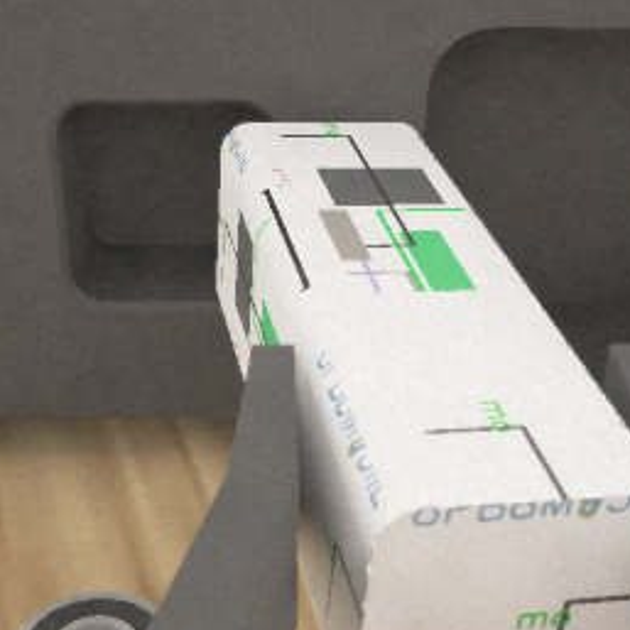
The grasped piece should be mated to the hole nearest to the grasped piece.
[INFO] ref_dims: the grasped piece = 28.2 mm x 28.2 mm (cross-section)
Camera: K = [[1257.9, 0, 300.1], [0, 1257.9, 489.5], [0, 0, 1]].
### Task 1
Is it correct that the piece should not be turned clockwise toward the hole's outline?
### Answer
Yes
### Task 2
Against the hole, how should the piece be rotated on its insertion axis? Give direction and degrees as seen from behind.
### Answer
Anticlockwise 4°
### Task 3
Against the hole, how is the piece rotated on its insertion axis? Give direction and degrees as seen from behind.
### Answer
Clockwise 4°
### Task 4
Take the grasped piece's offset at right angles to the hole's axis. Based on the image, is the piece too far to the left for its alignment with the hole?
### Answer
No
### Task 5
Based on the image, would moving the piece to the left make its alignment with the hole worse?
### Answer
No
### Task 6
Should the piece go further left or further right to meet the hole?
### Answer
left
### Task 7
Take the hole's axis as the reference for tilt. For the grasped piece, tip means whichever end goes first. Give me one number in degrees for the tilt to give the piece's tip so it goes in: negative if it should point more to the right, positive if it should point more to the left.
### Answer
-10°
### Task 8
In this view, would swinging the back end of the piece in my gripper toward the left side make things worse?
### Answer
No
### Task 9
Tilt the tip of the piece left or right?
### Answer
Right
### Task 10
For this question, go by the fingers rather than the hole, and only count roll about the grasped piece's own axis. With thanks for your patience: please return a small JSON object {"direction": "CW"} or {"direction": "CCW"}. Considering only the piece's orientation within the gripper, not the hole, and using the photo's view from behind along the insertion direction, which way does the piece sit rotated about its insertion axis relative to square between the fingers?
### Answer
{"direction": "CW"}
